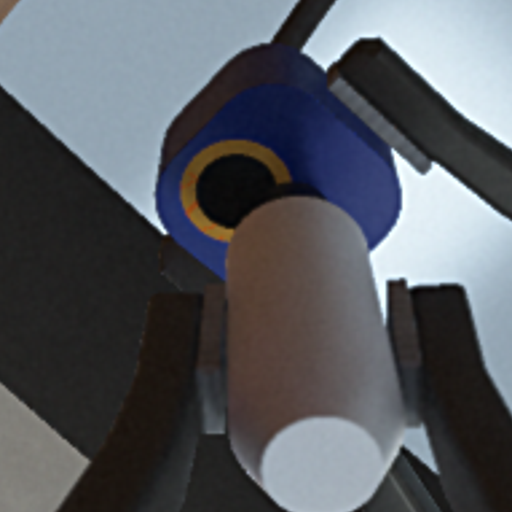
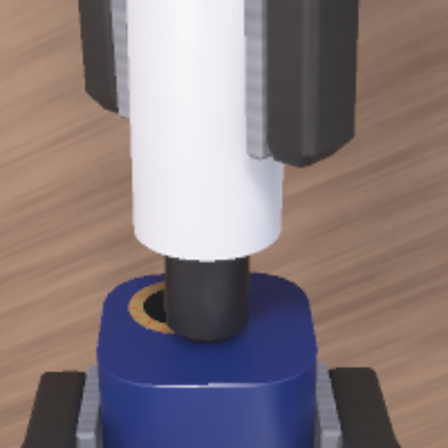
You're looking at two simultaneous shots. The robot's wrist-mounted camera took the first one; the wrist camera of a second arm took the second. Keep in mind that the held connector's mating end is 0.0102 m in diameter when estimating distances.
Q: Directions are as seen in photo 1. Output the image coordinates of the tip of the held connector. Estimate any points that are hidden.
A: [291, 212]
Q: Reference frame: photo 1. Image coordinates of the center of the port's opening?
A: [236, 192]
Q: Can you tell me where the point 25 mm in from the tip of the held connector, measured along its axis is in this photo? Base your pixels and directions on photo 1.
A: [302, 307]
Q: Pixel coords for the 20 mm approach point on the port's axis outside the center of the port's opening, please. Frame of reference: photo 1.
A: [235, 263]
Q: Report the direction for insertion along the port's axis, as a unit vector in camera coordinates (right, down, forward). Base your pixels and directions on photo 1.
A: [0.01, -0.43, 0.91]
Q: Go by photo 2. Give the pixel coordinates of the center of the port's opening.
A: [184, 305]
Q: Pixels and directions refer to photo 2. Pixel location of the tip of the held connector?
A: [206, 328]
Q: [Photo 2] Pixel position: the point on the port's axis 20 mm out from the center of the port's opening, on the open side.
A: [180, 160]
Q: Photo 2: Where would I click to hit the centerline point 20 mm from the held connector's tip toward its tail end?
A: [207, 178]
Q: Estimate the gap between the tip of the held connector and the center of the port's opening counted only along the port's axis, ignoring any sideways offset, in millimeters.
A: 1
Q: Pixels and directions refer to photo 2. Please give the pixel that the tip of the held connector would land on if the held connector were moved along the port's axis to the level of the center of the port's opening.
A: [206, 332]
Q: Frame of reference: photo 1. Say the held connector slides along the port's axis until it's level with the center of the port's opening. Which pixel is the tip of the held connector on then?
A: [291, 210]
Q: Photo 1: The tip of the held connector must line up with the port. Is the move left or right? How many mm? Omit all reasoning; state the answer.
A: 7 mm left
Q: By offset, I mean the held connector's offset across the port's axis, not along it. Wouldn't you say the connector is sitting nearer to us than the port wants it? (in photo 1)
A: No
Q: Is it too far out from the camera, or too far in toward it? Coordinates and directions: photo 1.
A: Too far out from the camera, 3 mm.
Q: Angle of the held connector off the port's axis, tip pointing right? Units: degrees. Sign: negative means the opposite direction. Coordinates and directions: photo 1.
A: -1
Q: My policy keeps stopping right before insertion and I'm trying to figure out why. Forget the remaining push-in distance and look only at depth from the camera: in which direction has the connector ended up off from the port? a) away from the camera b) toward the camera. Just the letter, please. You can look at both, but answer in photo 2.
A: b
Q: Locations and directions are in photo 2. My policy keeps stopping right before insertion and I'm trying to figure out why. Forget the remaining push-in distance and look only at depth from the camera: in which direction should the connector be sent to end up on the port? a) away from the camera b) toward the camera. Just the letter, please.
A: a
